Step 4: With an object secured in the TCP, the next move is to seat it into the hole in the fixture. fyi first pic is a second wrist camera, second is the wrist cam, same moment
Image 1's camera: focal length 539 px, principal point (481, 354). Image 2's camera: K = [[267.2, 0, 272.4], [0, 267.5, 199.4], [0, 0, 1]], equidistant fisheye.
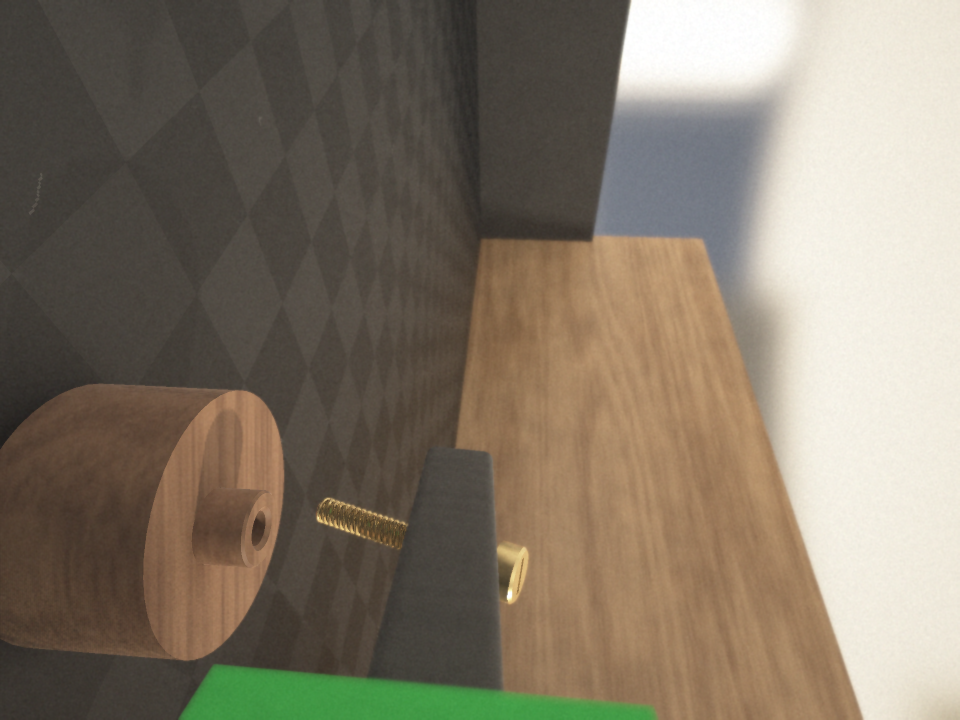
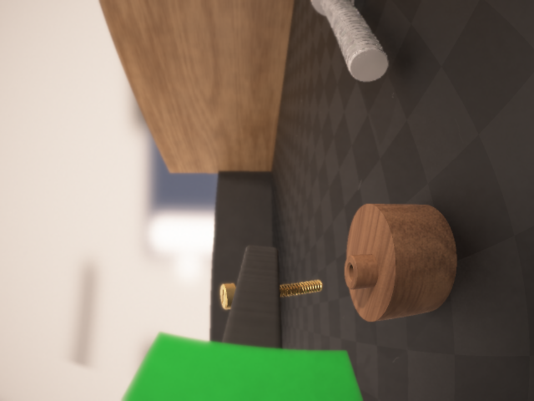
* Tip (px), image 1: (323, 509)
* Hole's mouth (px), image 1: (262, 528)
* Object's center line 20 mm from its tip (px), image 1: (435, 547)
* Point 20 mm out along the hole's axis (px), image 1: (383, 536)
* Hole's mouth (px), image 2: (349, 272)
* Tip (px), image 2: (319, 285)
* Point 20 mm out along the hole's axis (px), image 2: (292, 274)
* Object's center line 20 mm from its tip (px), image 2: (264, 292)
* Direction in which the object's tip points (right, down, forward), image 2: [0.92, 0.02, 0.39]
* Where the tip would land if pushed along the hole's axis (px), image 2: (348, 283)
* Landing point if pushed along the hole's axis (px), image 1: (259, 505)
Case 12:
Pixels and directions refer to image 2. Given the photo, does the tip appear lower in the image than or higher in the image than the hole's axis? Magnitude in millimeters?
Lower, 4.0 mm
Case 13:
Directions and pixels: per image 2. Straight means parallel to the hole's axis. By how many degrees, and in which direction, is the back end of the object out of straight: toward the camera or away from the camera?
18°, toward the camera
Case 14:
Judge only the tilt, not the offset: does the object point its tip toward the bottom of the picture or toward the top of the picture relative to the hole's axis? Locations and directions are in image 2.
Up
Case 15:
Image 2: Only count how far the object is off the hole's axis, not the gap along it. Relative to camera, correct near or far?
Near
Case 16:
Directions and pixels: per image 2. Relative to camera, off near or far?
Far
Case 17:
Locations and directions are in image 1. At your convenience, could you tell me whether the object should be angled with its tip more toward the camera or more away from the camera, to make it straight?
Toward
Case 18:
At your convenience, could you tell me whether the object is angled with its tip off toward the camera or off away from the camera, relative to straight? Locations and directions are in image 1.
Away
